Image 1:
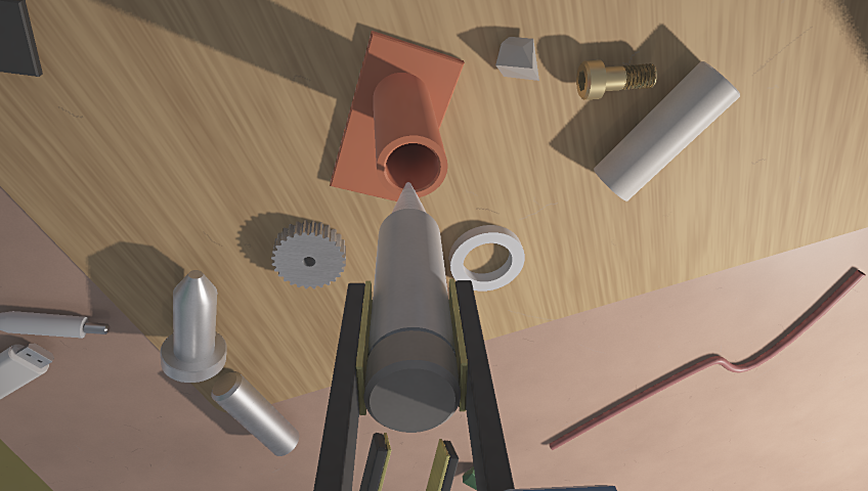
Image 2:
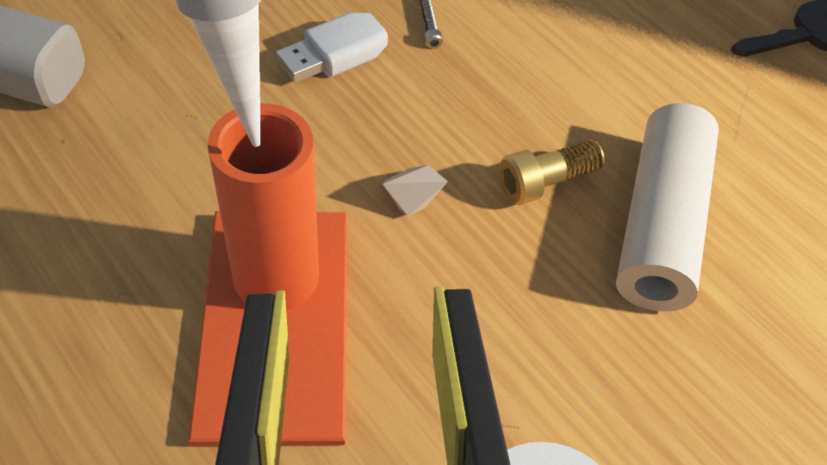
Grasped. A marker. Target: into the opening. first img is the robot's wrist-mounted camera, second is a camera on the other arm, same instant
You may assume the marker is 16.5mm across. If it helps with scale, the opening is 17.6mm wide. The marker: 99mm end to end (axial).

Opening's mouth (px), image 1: (412,168)
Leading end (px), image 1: (408,184)
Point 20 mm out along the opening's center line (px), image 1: (417,200)
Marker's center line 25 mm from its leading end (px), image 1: (409,216)
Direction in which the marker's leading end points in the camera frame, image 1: [-0.06, -0.47, 0.88]
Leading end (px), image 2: (256,144)
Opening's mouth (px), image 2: (260,141)
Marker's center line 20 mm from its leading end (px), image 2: (238,70)
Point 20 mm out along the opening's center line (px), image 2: (253,78)
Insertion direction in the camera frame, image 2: [-0.06, 0.57, 0.82]
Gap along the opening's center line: 4.0 mm
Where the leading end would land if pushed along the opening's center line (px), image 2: (257,155)
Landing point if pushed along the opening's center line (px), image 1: (407,178)
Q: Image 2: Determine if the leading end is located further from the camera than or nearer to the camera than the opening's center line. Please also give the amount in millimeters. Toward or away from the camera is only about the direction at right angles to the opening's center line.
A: Nearer, 4.0 mm
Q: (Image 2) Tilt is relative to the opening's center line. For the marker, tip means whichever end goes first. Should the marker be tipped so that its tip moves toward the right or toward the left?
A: Its tip should move toward the left.
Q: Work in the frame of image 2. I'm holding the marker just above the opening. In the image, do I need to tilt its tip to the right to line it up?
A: No
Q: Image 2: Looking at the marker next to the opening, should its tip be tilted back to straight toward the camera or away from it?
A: Its tip should be tilted back away from the camera.
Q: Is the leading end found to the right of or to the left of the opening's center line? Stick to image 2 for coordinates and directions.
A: Left
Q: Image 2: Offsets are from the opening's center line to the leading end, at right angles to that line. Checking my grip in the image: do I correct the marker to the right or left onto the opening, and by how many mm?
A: Right, 1.0 mm
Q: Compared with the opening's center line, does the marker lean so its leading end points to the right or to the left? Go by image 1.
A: Right
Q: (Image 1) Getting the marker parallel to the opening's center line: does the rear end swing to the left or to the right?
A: Right
